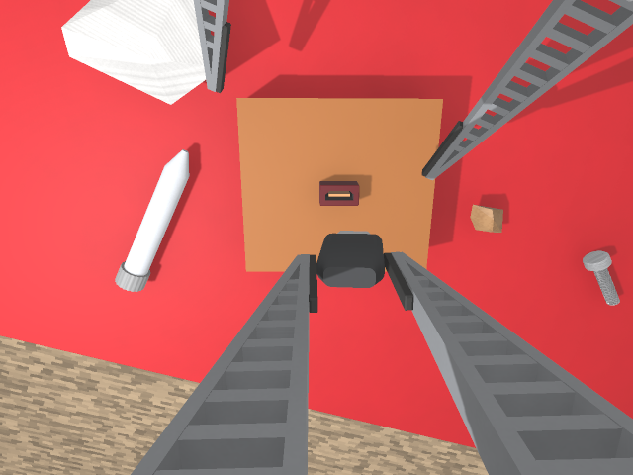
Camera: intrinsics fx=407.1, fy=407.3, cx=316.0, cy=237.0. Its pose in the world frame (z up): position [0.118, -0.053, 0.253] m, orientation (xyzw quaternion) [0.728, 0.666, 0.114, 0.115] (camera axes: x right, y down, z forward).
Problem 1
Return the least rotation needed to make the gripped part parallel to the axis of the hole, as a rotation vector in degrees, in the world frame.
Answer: [-8, 1, 0]

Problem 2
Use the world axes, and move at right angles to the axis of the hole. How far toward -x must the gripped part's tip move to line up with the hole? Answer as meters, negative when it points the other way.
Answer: 0.0008

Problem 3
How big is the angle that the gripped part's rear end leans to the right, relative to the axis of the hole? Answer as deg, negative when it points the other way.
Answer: -8

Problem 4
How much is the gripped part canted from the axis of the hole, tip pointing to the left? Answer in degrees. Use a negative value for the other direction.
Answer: -8

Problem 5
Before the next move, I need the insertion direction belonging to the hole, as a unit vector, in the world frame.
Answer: [0.00, 0.00, -1.00]

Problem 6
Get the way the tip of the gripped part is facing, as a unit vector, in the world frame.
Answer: [0.01, 0.13, -0.99]

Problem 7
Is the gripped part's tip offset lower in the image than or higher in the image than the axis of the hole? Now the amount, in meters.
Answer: 0.0008 m lower

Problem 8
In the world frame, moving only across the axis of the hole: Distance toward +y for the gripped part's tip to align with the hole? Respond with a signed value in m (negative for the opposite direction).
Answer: -0.0008

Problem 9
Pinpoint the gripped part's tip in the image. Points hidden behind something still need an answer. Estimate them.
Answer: [353, 236]

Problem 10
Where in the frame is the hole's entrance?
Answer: [339, 195]

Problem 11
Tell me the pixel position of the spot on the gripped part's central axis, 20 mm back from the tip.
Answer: [351, 255]

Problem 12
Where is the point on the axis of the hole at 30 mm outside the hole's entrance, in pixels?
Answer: [344, 210]

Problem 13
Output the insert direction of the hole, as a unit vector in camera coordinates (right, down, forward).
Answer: [-0.01, -0.32, 0.95]

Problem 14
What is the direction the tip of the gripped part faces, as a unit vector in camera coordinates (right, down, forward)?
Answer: [0.12, -0.32, 0.94]

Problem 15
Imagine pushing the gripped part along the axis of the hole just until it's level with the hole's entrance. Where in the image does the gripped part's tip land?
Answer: [341, 197]

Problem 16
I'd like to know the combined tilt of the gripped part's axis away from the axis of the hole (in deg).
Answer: 8
